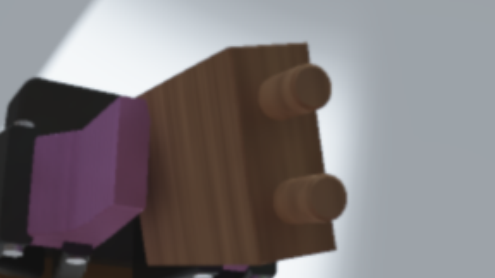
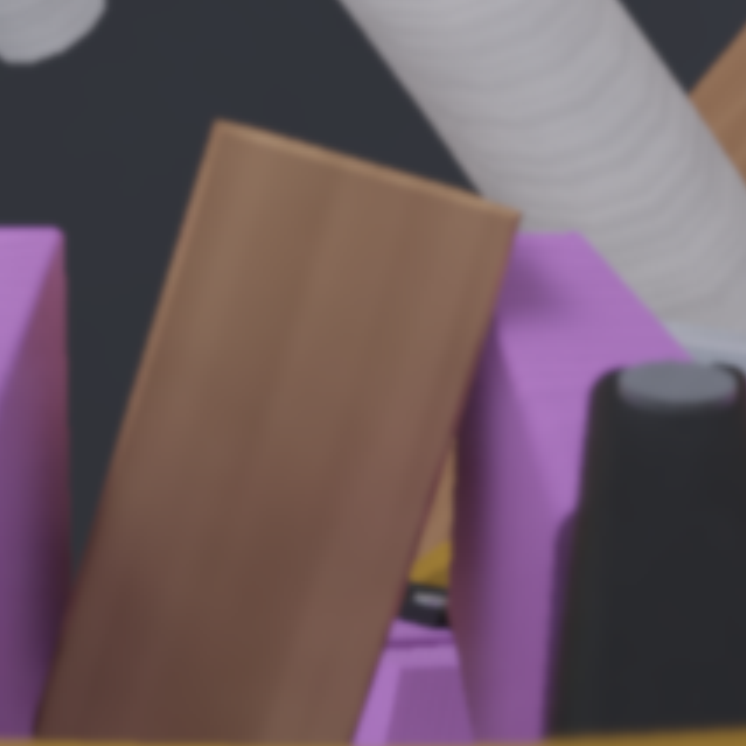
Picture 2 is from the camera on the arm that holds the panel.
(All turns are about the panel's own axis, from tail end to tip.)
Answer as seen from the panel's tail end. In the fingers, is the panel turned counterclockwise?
no

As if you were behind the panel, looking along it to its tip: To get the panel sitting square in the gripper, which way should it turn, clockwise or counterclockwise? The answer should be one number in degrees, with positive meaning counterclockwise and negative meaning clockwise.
16

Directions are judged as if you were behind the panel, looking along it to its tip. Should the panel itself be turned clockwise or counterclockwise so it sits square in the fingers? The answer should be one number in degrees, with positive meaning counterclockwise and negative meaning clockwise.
16

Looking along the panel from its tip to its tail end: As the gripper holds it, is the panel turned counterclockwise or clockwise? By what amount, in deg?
16 deg counterclockwise

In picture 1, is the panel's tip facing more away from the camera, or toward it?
toward

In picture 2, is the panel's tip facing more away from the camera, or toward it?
away
